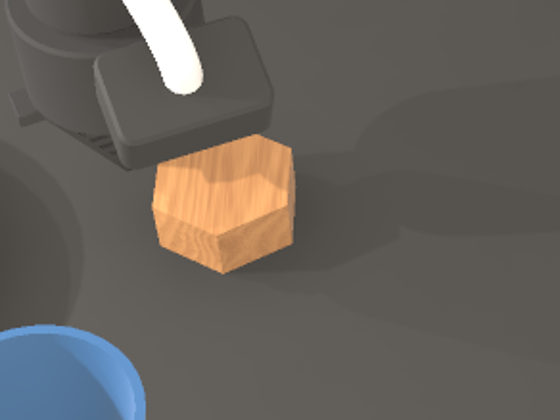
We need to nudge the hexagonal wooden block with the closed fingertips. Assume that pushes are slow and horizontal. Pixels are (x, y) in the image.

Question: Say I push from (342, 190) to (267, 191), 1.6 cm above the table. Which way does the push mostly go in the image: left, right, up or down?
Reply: left

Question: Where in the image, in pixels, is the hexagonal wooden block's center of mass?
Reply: (225, 197)

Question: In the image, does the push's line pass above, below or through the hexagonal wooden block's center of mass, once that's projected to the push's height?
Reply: Through it

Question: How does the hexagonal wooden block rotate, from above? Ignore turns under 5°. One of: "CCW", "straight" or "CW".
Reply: straight
